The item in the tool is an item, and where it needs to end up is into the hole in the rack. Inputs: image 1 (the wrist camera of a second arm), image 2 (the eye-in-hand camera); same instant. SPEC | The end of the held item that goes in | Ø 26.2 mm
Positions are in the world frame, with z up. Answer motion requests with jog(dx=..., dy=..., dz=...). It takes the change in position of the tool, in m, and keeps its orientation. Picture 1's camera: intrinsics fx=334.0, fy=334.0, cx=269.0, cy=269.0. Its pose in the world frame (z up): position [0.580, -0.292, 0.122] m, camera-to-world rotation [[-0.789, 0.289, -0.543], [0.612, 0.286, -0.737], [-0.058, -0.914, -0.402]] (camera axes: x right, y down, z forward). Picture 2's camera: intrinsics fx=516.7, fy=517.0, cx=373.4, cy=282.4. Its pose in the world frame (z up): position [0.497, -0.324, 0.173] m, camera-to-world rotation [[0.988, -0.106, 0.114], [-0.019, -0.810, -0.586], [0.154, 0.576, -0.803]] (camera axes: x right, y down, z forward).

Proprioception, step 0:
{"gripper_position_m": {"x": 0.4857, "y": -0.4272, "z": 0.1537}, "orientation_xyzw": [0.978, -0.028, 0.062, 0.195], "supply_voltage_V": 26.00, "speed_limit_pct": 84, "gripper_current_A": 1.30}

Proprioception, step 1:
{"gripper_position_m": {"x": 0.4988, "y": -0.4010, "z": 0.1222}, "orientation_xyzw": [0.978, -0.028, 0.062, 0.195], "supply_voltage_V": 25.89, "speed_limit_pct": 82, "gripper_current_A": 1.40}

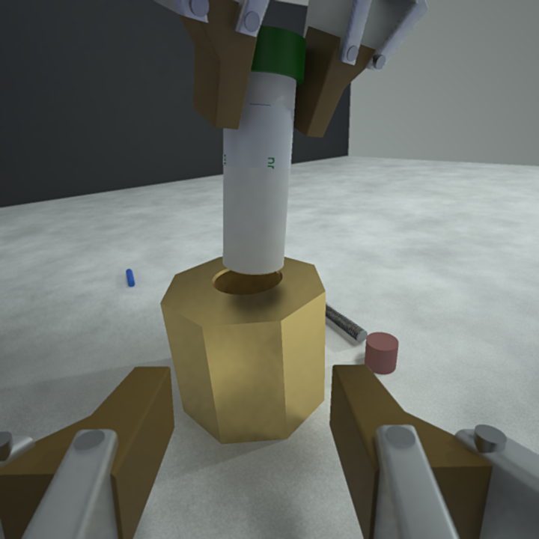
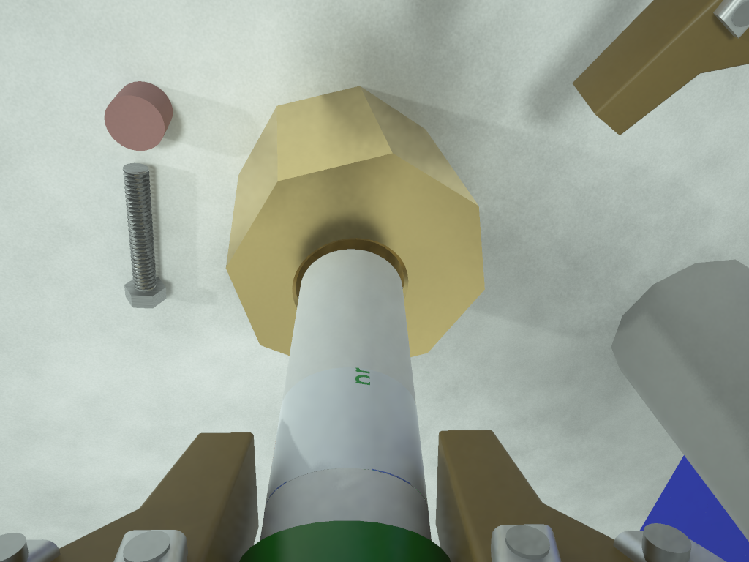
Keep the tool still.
jog(dx=0.0000, dy=0.0000, dz=0.0000)

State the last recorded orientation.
[0.978, -0.028, 0.062, 0.195]
